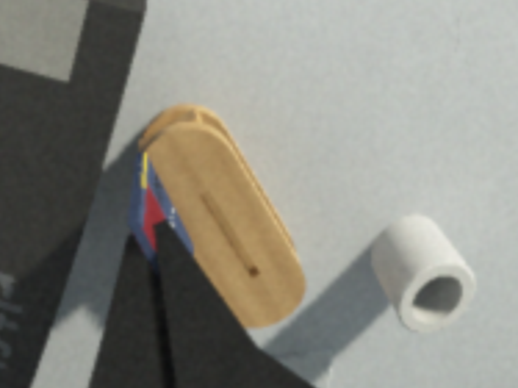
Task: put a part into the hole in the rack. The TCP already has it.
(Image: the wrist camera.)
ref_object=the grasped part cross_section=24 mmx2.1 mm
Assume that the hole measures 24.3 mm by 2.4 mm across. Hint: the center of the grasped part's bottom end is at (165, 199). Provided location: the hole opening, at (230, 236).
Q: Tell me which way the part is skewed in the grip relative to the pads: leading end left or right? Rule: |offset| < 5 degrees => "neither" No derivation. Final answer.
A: neither

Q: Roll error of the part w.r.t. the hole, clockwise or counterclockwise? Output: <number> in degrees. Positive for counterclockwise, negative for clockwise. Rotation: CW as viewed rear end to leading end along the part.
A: -5

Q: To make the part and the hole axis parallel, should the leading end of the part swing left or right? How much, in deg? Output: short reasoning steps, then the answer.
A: Leading end at (165, 199)
10 mm back along its center line: (165, 220)
If it were straight, that would be at (165, 220)
The difference has a component of 0.0 px right
At about 5.13 px/mm, that's 0.0 / 5.13 = 0.0 mm
Its rear end leans asin(0.0 / 10) = 0° that way
Answer: 0 degrees

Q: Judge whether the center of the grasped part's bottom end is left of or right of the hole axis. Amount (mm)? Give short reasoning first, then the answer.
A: Leading end at (165, 199), hole at (230, 236)
Gap along the axis ≈ 0.1 mm
Pushed straight in, it lands at (165, 199)
Its miss has a component of 61.8 px left
Scale that way ≈ 4.75 px/mm
Offset = 61.8 / 4.75 = 13.0 mm
Answer: Left, 13.0 mm

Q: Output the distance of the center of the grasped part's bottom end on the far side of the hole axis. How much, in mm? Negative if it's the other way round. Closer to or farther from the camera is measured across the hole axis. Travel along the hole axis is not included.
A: -10.8

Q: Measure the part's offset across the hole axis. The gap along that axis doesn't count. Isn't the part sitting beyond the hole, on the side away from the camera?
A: No

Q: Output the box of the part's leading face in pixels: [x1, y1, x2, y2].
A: [135, 150, 192, 246]

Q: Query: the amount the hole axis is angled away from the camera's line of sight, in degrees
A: 28 degrees

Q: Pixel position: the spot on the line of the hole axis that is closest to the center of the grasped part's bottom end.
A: (230, 236)
